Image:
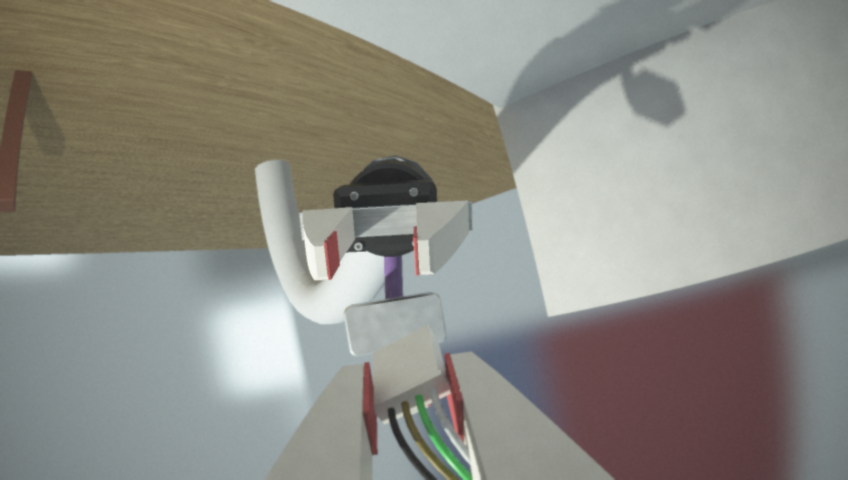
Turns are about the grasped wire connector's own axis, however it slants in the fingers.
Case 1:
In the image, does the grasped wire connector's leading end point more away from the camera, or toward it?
away
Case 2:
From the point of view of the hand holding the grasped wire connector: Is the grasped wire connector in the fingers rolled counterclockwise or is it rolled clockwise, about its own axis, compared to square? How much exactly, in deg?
25° counterclockwise
